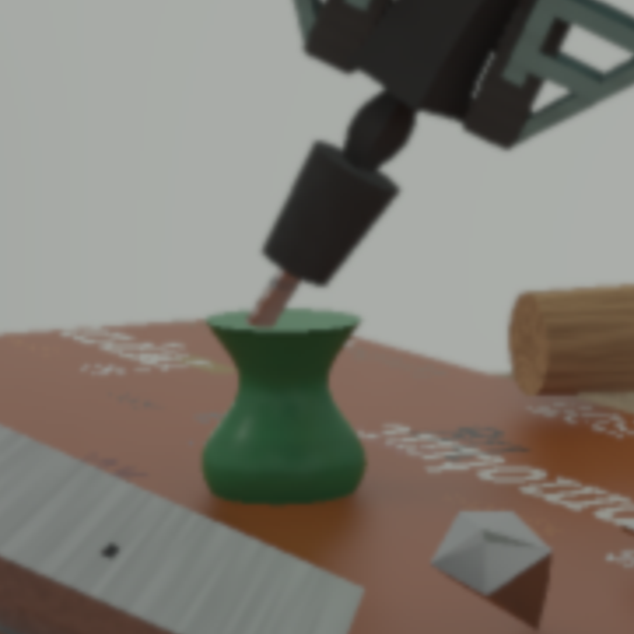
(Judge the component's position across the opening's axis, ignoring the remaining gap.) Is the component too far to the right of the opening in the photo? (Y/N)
Y
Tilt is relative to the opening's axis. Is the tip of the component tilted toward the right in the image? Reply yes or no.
no
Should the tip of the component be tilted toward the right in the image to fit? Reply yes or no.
yes
